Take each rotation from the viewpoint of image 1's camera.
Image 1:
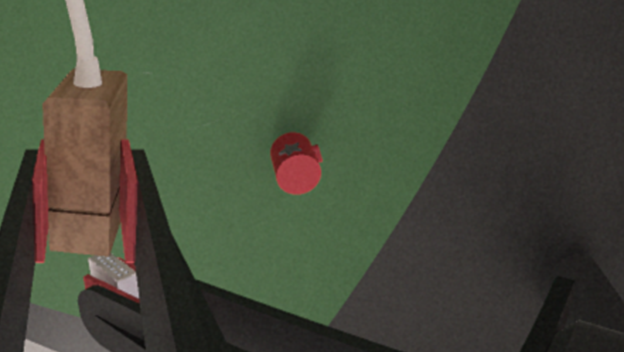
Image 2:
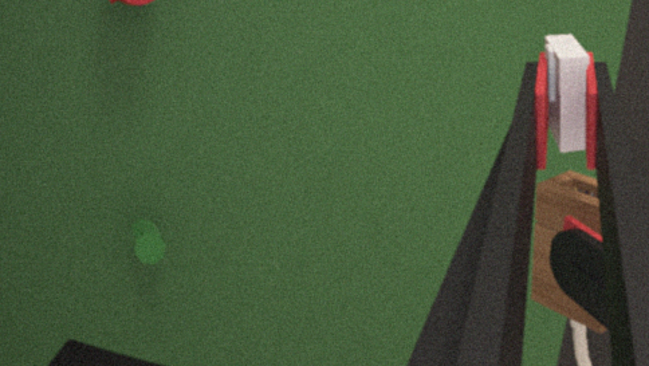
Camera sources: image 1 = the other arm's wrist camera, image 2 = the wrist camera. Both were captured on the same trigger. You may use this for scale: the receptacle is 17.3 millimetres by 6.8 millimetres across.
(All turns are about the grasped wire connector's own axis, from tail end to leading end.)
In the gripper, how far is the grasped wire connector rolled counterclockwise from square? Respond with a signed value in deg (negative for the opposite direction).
-12
